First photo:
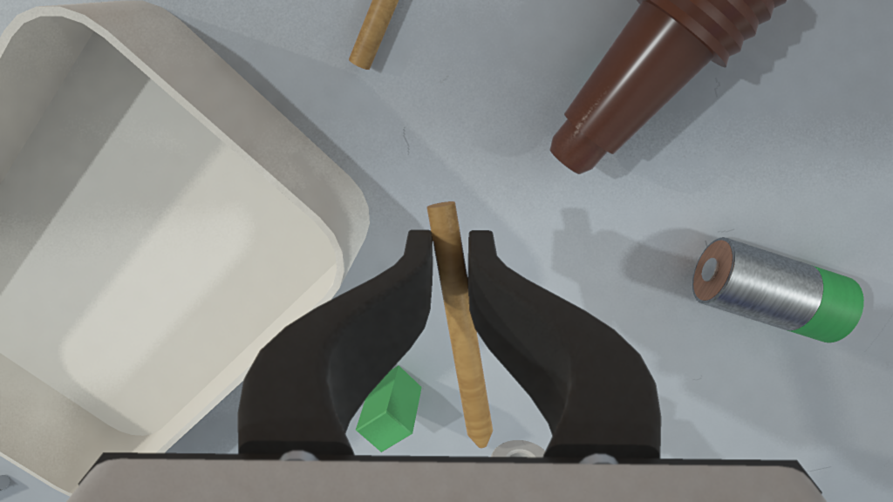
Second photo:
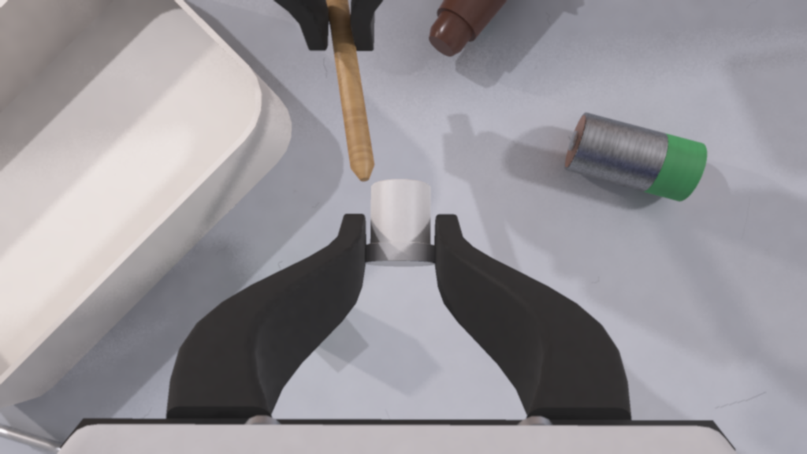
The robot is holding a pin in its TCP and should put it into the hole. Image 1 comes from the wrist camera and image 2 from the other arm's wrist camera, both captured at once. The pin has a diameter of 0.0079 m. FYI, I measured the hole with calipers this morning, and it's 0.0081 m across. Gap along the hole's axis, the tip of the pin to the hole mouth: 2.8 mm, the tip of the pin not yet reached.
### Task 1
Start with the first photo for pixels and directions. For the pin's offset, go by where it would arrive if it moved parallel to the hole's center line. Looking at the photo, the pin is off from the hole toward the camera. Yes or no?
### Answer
No
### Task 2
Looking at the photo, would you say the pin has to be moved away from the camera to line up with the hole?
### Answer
No
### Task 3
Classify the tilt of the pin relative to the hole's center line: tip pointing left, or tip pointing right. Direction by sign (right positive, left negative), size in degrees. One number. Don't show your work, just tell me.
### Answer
11
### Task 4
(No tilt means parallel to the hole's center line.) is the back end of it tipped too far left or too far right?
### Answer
left
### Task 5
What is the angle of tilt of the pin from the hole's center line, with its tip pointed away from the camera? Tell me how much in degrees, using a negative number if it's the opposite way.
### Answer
-8
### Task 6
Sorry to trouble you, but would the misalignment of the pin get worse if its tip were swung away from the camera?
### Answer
No
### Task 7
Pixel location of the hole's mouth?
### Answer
(521, 460)
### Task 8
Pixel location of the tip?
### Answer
(482, 445)
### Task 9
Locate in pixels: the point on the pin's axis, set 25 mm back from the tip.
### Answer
(469, 369)
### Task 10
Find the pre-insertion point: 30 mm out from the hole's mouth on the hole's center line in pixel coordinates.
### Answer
(527, 376)
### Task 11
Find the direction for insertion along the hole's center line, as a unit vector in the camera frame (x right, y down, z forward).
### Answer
[-0.01, 0.92, 0.39]
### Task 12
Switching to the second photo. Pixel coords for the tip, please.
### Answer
(364, 179)
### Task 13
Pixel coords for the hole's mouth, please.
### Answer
(401, 186)
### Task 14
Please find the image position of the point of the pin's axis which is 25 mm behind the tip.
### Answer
(354, 111)
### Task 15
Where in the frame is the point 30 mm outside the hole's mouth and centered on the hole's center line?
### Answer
(401, 94)
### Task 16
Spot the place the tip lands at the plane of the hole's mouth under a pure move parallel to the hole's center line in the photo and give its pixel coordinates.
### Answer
(364, 188)
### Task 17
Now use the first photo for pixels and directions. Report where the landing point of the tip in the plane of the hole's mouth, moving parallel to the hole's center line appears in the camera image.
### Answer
(482, 452)
